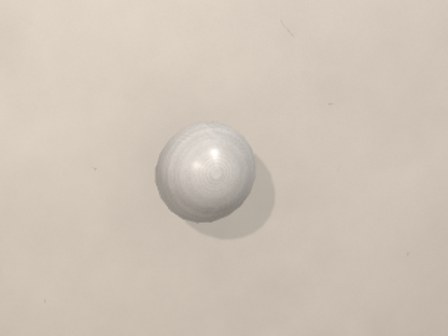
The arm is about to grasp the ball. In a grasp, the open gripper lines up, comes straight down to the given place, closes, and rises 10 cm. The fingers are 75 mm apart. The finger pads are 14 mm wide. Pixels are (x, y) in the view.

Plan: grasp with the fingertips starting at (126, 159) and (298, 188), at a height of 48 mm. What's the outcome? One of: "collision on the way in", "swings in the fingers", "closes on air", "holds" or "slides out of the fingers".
closes on air
